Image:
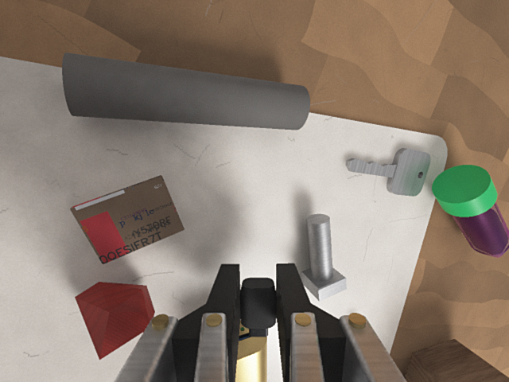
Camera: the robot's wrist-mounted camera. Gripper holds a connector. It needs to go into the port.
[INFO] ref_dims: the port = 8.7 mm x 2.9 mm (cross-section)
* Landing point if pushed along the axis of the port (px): (258, 346)
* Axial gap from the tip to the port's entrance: 6.0 mm
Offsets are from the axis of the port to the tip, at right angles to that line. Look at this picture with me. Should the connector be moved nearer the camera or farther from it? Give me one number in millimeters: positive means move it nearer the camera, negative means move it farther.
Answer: -5.6 mm
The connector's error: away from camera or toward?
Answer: Toward the camera.
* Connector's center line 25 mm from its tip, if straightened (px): (258, 284)
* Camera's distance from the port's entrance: 13.7 cm
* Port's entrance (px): (245, 336)
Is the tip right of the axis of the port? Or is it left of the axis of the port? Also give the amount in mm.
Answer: Right, 5.7 mm
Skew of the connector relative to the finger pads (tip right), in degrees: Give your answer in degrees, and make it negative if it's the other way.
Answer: -0.1
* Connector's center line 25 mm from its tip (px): (258, 284)
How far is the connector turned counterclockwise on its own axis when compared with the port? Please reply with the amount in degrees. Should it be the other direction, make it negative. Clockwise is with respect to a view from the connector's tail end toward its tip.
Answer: -22.7
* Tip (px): (258, 335)
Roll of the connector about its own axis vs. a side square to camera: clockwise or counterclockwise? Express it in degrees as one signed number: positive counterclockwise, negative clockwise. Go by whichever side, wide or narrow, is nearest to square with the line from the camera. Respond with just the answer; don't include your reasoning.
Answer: 0.0
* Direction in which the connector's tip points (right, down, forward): [0.01, 0.96, 0.29]
